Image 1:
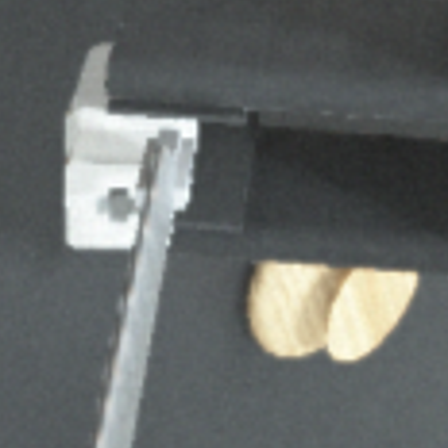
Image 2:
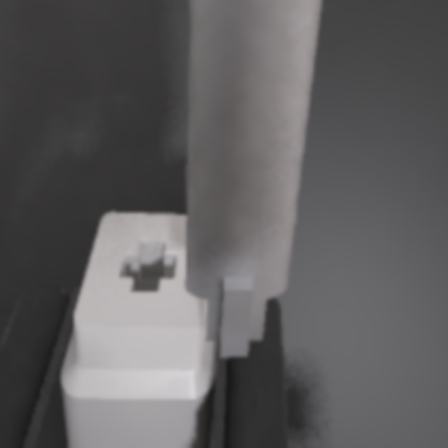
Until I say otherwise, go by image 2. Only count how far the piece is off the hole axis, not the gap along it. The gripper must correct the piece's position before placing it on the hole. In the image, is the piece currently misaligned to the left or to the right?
To the right
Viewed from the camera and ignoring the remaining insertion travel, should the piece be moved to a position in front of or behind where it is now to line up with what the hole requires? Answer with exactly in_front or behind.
behind
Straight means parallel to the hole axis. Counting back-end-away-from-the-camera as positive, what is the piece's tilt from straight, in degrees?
2 degrees
